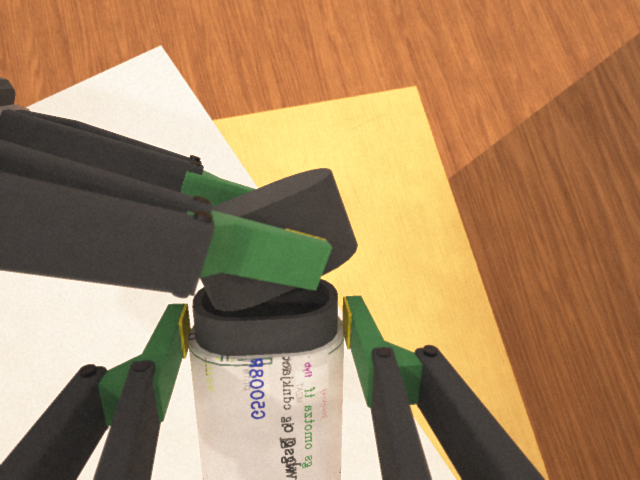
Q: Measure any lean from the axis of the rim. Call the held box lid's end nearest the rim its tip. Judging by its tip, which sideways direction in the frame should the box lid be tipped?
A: Left
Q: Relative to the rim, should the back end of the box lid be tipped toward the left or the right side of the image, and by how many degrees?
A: Toward the right side, 20 degrees
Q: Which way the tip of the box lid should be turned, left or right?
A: It should be turned to the left.
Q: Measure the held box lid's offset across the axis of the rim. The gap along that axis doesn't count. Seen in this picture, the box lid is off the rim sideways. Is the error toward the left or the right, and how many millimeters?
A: Toward the right, 7 mm
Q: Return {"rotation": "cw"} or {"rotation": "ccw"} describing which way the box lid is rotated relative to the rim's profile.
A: {"rotation": "ccw"}
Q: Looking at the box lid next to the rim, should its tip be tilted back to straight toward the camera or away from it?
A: Its tip should be tilted back away from the camera.
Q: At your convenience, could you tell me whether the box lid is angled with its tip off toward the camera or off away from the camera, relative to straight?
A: Toward
